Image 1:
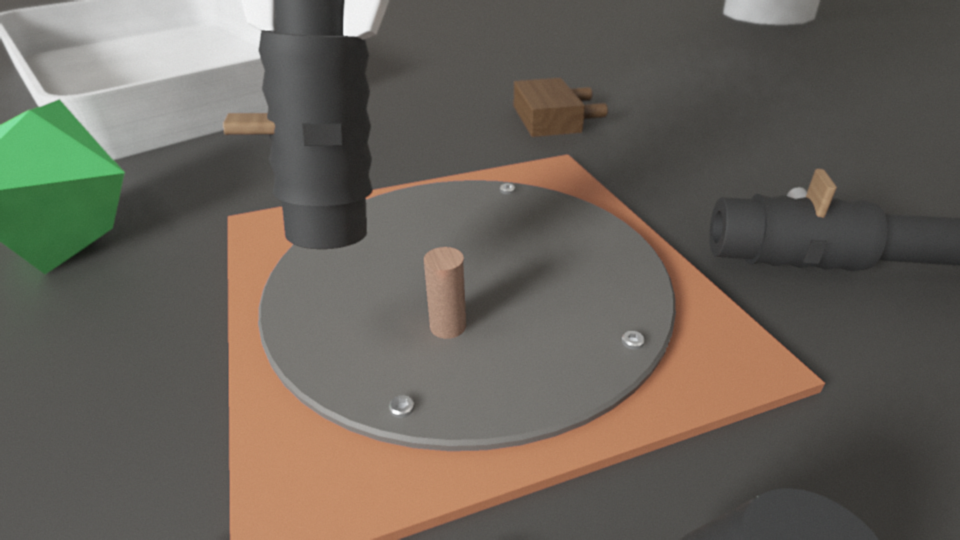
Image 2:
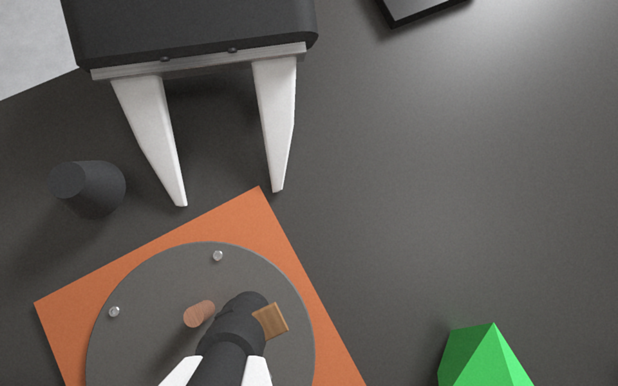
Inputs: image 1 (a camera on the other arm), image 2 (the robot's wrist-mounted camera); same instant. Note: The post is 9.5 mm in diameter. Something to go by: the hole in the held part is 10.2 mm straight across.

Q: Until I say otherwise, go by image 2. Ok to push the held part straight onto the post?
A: No. Swing the held part's tail end 2° to the right and 12° toward the top of the picture, pivoting on its leading end. Move the held part 26.8 mm to the left and 3.3 mm toward the bottom of the picture. Then guide it straight on.
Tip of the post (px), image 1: [443, 258]
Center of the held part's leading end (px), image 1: [326, 234]
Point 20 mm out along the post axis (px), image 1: [438, 183]
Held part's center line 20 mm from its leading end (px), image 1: [321, 149]
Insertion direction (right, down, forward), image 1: [0.02, 0.80, 0.60]
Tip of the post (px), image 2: [193, 316]
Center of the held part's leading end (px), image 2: [249, 311]
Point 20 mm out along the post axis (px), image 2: [178, 325]
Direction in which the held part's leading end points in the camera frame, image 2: [0.00, -0.02, 1.00]
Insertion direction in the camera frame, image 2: [-0.04, 0.19, 0.98]
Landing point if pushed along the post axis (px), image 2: [251, 308]
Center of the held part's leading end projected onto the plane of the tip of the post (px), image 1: [331, 257]
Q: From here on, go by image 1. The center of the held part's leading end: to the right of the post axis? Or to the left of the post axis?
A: Left
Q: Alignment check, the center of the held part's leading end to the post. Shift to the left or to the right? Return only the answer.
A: Right
